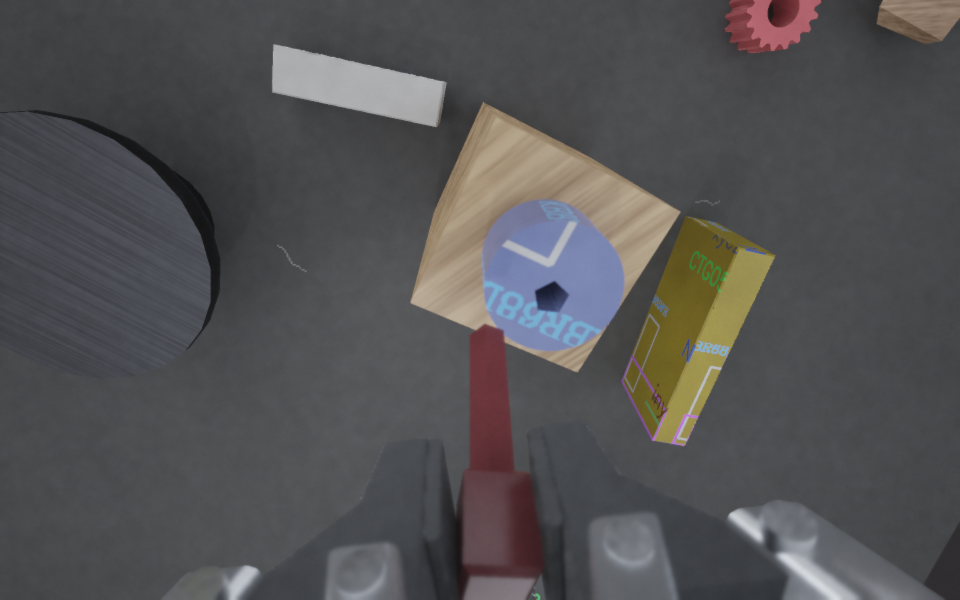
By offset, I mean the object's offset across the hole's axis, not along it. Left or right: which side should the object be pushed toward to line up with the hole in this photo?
right

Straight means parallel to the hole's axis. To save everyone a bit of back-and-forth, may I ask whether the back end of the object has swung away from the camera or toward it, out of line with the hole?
Away

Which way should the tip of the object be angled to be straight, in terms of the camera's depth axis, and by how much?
Away from the camera, 16°

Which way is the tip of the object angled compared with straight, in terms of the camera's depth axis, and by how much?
Toward the camera, 16°

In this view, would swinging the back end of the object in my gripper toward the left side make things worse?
Yes

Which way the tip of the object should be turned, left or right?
It should be turned to the left.

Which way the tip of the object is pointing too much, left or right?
It points too much to the right.

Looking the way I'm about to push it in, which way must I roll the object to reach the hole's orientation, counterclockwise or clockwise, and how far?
Clockwise, 18°.

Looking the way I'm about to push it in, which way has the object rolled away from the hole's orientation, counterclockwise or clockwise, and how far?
Counterclockwise, 18°.

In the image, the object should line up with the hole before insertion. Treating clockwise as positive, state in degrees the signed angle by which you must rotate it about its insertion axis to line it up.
+18°
